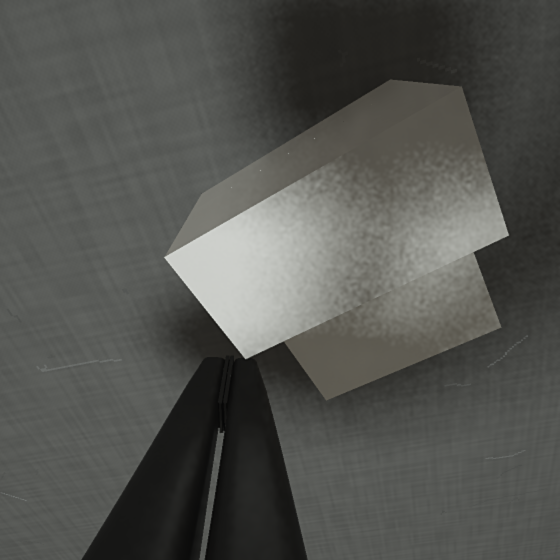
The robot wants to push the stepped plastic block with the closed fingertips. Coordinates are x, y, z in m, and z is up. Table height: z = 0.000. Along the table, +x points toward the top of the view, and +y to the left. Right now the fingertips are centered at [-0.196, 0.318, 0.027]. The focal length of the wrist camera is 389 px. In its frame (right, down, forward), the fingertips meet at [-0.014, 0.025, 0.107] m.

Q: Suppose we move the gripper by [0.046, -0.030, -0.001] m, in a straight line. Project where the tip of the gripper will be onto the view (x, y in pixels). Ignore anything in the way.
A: [351, 208]

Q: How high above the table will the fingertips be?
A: 0.026 m

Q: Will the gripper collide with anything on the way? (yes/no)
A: yes

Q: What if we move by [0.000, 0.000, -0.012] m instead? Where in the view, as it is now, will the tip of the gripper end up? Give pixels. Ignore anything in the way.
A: [234, 343]

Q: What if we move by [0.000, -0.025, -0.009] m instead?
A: [318, 348]
